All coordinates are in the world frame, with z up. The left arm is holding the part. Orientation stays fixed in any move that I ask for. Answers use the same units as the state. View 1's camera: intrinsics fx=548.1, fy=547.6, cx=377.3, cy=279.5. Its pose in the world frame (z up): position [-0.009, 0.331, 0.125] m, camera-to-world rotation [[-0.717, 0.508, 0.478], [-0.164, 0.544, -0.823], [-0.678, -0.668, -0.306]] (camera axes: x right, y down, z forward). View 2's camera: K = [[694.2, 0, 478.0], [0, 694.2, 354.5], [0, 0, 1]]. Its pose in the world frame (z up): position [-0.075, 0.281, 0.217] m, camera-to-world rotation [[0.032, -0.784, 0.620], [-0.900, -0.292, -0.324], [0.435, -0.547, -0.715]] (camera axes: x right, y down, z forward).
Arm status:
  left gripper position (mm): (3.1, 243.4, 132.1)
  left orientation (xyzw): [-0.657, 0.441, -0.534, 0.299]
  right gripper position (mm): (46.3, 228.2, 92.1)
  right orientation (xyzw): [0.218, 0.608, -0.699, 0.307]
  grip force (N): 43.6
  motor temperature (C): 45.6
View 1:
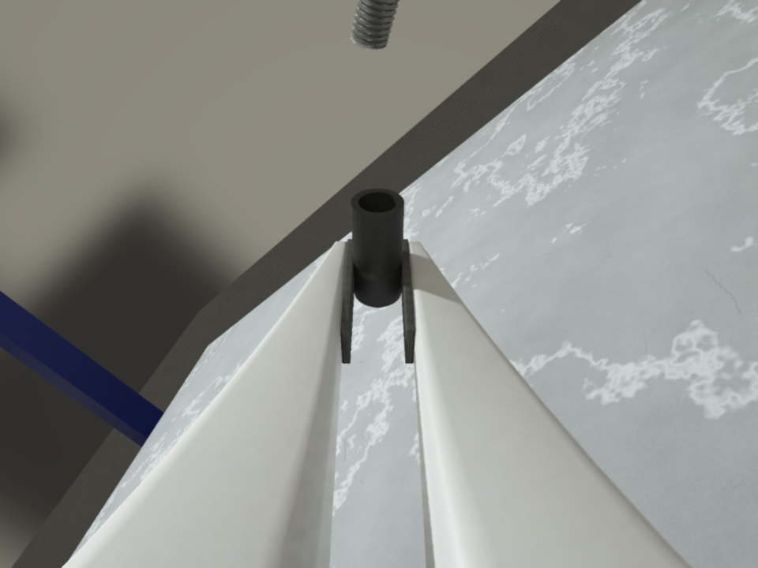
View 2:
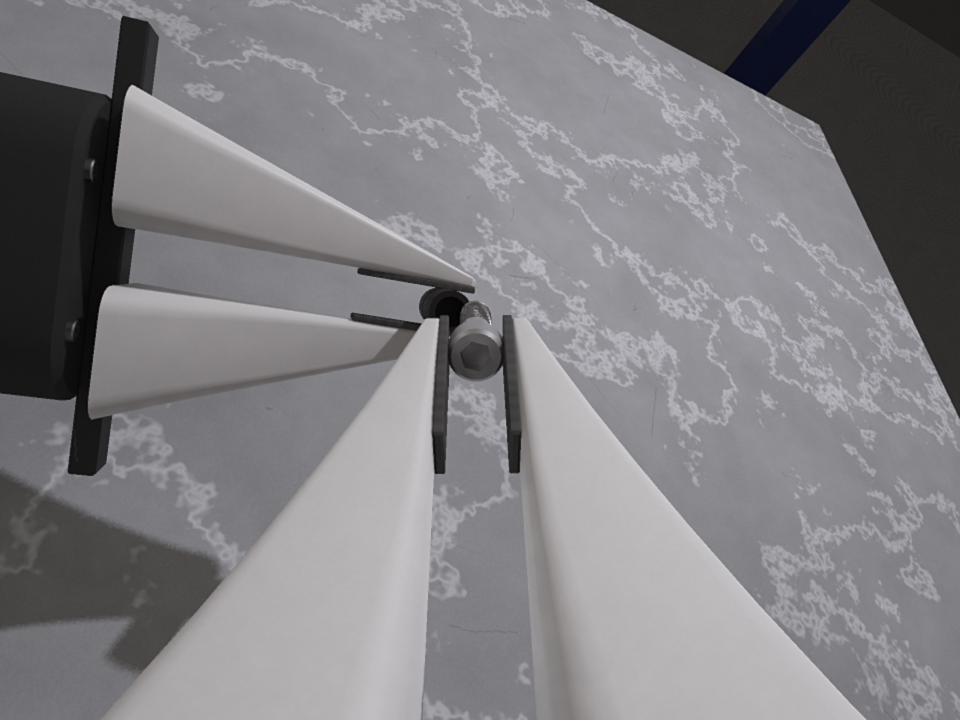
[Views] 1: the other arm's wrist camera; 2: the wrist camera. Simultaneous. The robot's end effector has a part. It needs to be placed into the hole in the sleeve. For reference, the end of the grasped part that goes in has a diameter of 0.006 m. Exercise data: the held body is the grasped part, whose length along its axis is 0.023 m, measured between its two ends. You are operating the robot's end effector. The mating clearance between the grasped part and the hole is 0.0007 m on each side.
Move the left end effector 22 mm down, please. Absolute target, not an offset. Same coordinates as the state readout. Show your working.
Now at (3.1, 243.4, 132.1)
Move by (0.0, 0.0, -22.0)
x: 3.1 + 0.0 = 3.1
y: 243.4 + 0.0 = 243.4
z: 132.1 - 22.0 = 110.1
Answer: (3.1, 243.4, 110.1)

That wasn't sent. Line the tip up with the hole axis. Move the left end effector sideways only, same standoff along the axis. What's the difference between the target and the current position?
(-1.0, 0.0, -1.0)

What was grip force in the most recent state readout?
43.6 N
